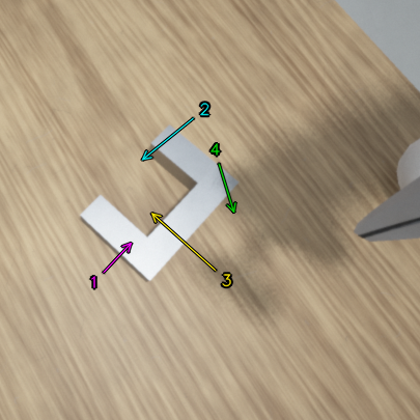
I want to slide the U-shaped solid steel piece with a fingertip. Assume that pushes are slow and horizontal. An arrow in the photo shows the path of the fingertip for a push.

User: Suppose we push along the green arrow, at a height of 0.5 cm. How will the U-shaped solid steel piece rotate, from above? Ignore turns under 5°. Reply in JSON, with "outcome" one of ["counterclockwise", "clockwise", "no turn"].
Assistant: {"outcome": "clockwise"}
